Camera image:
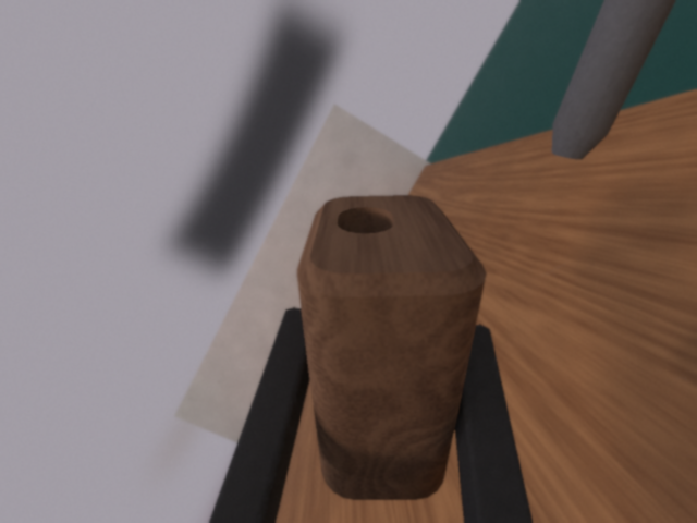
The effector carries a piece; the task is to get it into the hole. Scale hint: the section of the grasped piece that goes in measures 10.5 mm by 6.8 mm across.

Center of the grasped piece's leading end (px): (566, 155)
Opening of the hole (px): (365, 219)
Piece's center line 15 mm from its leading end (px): (618, 41)
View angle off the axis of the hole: 70°
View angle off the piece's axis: 84°
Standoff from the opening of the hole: 12.3 mm
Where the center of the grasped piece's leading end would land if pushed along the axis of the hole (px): (545, 227)
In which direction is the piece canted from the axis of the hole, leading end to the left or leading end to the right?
Left
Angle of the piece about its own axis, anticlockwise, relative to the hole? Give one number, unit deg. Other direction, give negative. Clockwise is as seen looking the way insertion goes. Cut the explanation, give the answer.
-24
